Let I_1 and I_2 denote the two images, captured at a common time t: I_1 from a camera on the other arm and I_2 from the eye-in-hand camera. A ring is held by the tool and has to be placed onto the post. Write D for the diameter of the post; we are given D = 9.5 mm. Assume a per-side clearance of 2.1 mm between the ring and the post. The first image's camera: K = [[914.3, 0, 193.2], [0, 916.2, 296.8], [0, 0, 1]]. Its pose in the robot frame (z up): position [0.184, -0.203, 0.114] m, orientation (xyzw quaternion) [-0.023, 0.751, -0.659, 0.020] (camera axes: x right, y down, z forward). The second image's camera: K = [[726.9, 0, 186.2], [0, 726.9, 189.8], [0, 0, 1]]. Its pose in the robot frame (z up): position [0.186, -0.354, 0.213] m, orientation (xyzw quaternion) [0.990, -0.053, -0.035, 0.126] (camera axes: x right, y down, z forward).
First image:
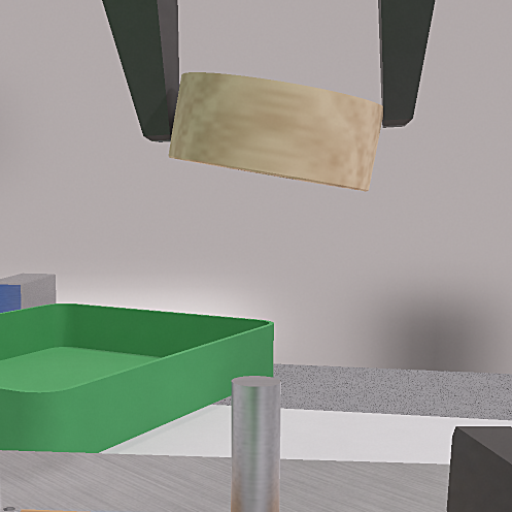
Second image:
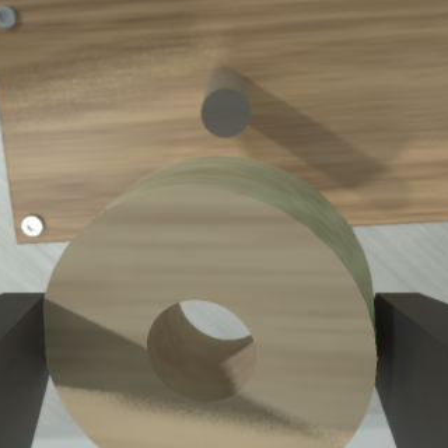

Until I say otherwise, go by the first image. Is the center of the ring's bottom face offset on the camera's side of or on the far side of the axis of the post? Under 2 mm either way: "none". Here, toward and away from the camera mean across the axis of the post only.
Far side
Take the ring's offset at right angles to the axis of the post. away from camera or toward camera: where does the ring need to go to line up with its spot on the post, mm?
toward camera, 21 mm
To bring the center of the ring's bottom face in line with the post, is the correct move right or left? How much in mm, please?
Left, 2 mm
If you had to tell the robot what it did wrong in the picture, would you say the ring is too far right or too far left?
I'd say it's too far right.
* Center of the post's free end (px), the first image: (256,381)
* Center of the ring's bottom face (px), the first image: (267,174)
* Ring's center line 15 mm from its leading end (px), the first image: (280,101)
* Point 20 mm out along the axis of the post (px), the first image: (257,277)
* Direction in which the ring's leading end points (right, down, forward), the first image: [-0.17, 0.98, 0.14]
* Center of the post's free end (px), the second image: (225,113)
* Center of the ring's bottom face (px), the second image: (224,296)
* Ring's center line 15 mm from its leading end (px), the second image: (203,344)
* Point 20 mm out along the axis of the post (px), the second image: (225,131)
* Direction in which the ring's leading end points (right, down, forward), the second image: [0.22, -0.27, 0.94]
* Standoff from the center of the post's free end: 39 mm
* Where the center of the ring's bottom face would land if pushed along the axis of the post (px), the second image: (225,218)
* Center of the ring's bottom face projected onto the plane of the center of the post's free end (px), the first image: (265,360)
